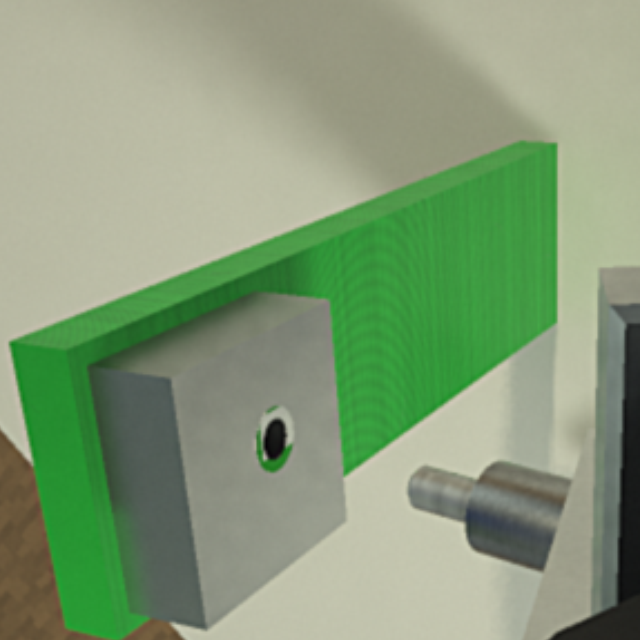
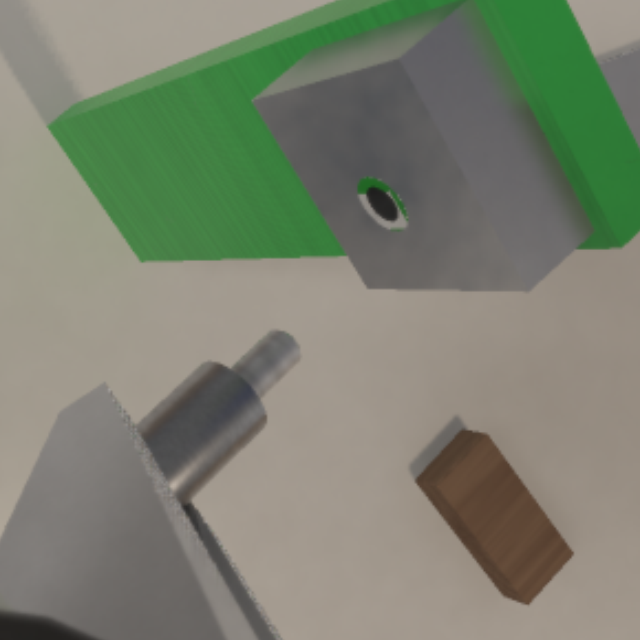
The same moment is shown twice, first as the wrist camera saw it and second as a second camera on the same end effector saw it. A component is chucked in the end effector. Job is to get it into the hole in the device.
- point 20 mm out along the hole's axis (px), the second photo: (280, 294)
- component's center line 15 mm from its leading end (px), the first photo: (520, 515)
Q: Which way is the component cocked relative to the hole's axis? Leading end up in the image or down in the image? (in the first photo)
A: up
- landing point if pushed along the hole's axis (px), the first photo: (228, 453)
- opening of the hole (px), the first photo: (275, 439)
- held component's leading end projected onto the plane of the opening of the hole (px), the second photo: (435, 211)
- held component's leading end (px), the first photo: (416, 485)
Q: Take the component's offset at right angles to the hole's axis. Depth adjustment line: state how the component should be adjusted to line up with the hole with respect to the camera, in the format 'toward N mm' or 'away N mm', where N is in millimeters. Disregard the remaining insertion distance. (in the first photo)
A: away 10.2 mm
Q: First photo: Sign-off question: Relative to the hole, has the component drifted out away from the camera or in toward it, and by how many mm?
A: In toward the camera, 10.2 mm
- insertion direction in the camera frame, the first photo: [-0.92, -0.17, 0.36]
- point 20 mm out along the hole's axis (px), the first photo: (404, 460)
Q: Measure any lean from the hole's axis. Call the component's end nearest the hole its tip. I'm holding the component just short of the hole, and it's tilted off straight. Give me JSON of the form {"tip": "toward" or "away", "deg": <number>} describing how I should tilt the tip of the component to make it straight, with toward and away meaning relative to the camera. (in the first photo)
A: {"tip": "toward", "deg": 7}
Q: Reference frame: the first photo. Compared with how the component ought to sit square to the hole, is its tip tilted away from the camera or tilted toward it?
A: Away from the camera
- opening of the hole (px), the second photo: (382, 204)
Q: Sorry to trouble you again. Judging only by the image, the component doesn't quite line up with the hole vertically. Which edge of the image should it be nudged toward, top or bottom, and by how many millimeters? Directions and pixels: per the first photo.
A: Top, 2.9 mm
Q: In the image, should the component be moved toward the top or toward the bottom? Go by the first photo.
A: Top
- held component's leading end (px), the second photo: (287, 342)
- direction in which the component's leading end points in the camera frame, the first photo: [-0.85, -0.25, 0.46]
